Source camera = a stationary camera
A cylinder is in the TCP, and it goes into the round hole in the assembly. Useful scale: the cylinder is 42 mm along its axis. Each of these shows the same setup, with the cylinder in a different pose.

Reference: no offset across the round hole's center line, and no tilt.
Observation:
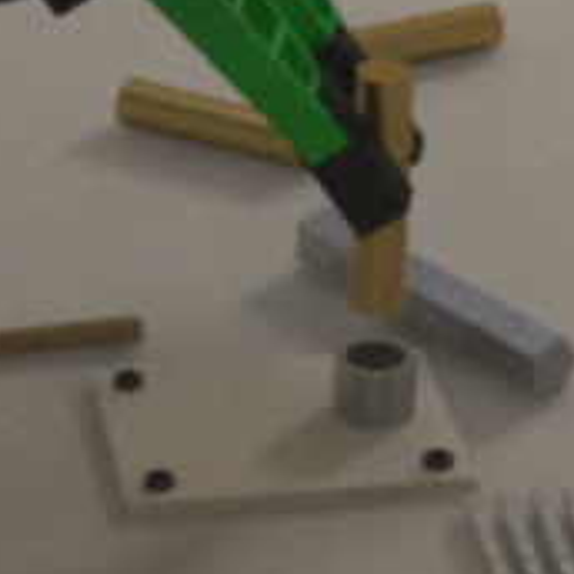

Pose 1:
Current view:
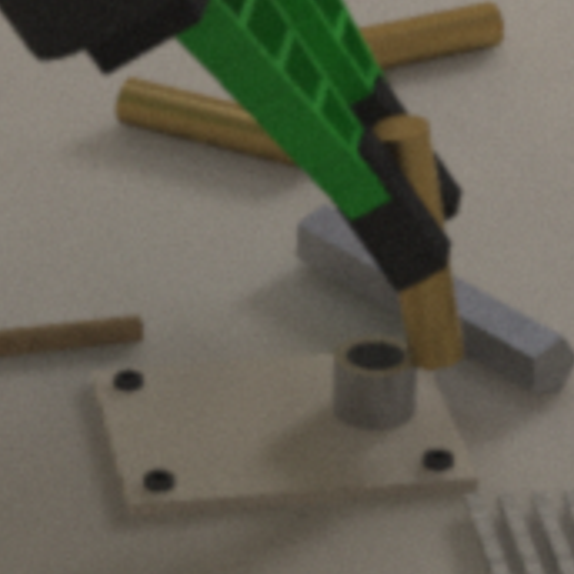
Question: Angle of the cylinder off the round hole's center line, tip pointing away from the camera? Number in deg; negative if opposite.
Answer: -1
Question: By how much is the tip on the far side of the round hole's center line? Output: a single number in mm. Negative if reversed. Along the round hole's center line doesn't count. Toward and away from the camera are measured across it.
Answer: -1.7
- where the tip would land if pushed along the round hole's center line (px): [436, 363]
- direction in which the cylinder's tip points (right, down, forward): [0.17, 0.88, 0.45]
